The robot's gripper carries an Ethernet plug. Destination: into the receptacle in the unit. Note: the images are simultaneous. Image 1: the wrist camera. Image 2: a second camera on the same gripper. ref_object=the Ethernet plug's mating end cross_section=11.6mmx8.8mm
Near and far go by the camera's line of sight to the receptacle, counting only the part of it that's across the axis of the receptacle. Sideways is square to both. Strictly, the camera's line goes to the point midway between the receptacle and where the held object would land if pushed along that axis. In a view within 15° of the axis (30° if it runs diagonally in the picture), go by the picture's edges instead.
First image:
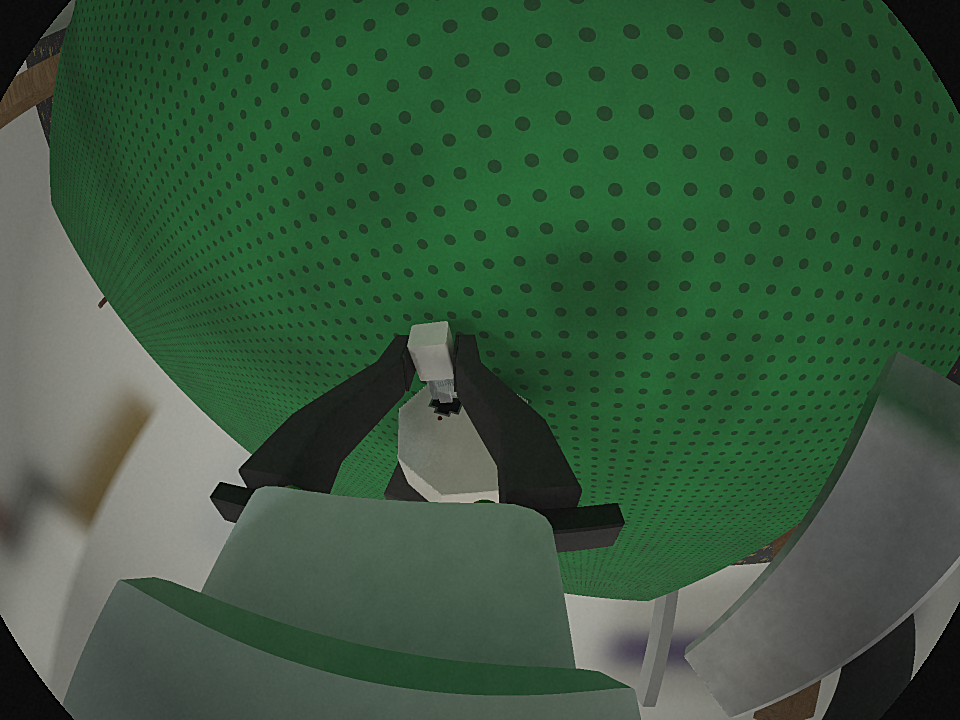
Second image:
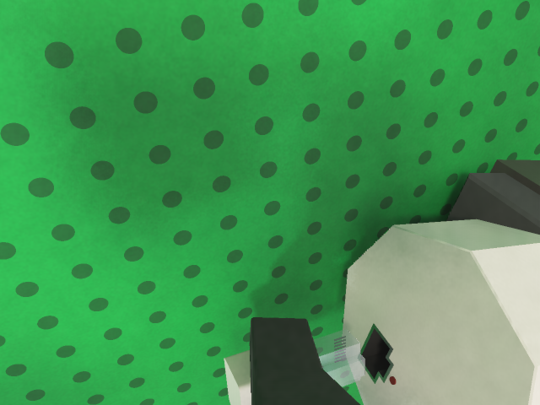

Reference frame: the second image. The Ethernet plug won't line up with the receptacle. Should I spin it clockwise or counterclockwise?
Spin it 17° clockwise.
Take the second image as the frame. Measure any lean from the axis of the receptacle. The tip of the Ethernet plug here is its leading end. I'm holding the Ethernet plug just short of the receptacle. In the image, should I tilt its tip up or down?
Down
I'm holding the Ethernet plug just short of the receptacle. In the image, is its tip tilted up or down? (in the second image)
Up
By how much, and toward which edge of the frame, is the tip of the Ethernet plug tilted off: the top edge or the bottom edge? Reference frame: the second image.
5° toward the top edge
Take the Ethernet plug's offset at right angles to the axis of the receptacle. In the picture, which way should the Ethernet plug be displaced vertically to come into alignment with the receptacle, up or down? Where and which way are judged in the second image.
Down
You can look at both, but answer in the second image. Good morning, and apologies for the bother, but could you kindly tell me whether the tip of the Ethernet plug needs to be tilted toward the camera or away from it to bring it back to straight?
Away
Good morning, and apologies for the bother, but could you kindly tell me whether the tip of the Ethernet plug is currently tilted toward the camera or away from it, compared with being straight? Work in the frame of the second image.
Toward
